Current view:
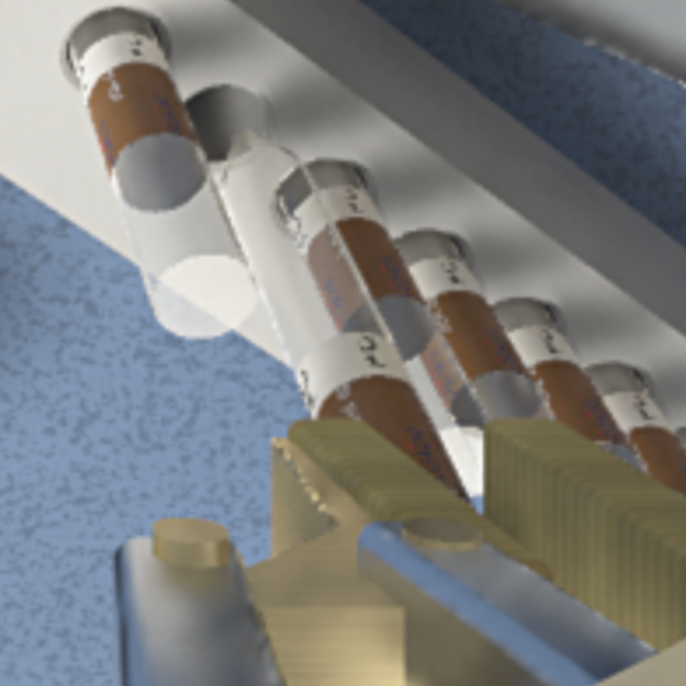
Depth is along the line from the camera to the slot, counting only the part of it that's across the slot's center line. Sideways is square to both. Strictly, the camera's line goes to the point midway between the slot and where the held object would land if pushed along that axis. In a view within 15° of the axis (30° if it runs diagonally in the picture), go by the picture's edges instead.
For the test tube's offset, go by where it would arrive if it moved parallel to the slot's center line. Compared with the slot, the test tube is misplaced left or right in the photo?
Right
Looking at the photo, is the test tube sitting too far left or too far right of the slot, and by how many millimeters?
Too far right, 1.6 mm
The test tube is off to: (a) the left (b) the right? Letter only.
b
